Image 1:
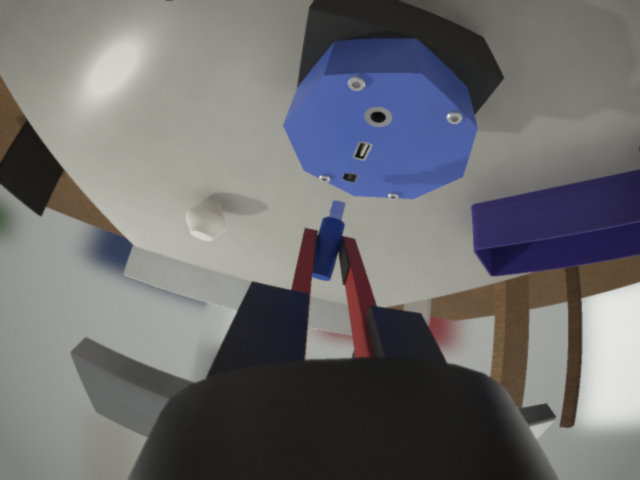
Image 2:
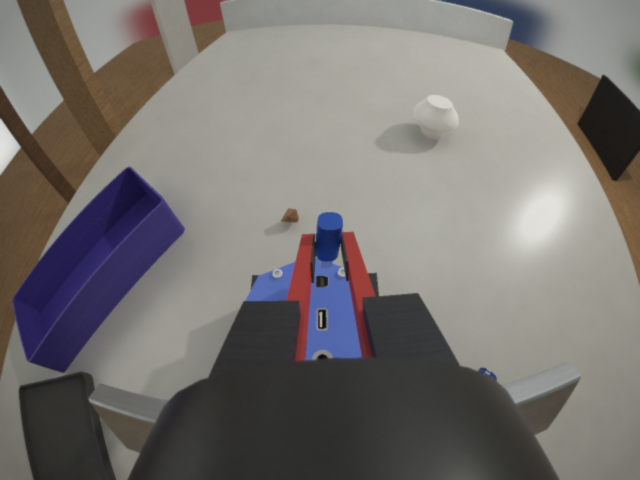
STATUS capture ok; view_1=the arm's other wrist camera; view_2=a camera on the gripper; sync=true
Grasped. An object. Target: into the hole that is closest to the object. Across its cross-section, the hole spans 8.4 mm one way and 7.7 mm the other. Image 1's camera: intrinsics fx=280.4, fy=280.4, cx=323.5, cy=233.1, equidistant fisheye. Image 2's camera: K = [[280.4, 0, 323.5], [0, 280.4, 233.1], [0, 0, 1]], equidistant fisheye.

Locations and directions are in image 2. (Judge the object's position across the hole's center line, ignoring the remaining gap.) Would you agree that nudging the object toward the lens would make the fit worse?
No
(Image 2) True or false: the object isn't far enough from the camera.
False
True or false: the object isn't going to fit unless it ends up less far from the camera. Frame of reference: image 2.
True
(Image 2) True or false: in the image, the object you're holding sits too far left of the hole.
False
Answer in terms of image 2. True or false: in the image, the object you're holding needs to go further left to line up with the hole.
True
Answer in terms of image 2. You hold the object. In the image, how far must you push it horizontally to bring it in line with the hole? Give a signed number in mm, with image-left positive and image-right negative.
+3.7 mm
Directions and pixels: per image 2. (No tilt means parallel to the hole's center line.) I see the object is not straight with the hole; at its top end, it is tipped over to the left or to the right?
It is tipped to the right.
